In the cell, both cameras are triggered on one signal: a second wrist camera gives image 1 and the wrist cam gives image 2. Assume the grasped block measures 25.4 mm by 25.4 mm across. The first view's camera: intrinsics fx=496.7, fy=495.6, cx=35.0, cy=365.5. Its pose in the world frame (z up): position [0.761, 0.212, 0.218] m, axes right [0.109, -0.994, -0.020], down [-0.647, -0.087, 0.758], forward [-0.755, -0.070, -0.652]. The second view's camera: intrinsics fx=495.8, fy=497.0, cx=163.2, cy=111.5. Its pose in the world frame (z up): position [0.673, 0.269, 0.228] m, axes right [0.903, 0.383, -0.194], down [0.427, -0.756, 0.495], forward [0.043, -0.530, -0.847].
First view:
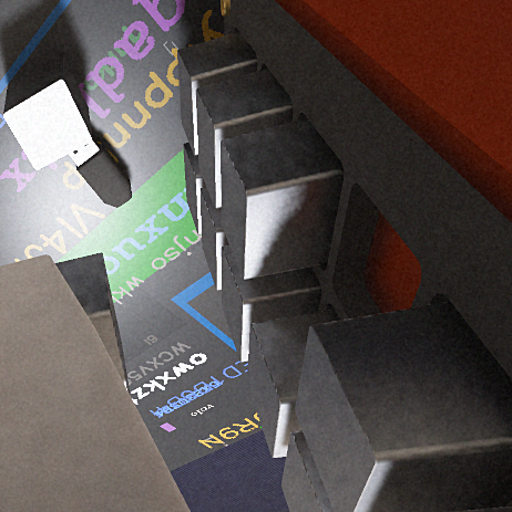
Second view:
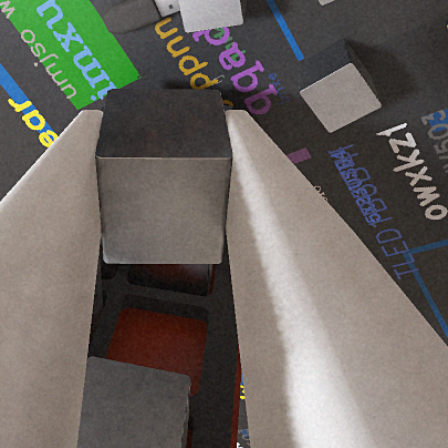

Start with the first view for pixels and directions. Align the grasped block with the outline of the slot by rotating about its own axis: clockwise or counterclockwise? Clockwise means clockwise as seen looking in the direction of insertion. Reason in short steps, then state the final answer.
Across its leading end, its midline runs from x=106, y=277 to x=127, y=375
Matched to the slot, that would run from x=107, y=284 to x=125, y=367
So it's rolled about 11° counterclockwise
Answer: Clockwise

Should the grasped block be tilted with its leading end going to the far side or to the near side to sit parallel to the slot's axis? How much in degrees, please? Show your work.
Leading end at x=117, y=329
10 mm back along its center line: x=71, y=339
If it were straight, that would be at x=71, y=338
The difference has a component of 0.2 px to the near side
At about 0.67 px/mm, that's 0.2 / 0.67 = 0.3 mm
Its rear end leans asin(0.3 / 10) = 2° that way, so its leading end points to the far side
Answer: 2 degrees to the near side

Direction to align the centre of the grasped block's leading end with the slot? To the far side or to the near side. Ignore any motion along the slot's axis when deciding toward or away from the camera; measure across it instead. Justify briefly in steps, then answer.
The first view: leading end at x=117, y=329, slot at x=368, y=279
The second view: leading end at x=163, y=221, slot at x=155, y=340
Let g be the gap along the axis, d the offset away from the first view's camera, and s the offset downward in the first view
s ≈ 0.9 mm
In the first view it looks 44.6 mm out along the axis: 0.93 g + 0.37 d = 44.6
In the second view it looks 1.5 mm across the axis (right is positive): -0.55 d - 0.83 s = 1.5
Solving: g = 49.6 mm, d = -4.1 mm
Answer: Far side

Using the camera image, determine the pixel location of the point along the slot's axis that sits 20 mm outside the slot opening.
x=261, y=299

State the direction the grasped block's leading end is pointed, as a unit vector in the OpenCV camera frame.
[0.96, -0.19, -0.20]

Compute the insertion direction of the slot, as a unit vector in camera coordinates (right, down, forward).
[0.96, -0.17, -0.22]

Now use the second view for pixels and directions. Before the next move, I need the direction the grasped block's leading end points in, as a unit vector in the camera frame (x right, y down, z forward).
[-0.01, 0.85, 0.53]

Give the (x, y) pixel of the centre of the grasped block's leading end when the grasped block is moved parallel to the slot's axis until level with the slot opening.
x=161, y=352

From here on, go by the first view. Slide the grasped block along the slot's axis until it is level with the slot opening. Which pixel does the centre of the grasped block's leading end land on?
x=378, y=282
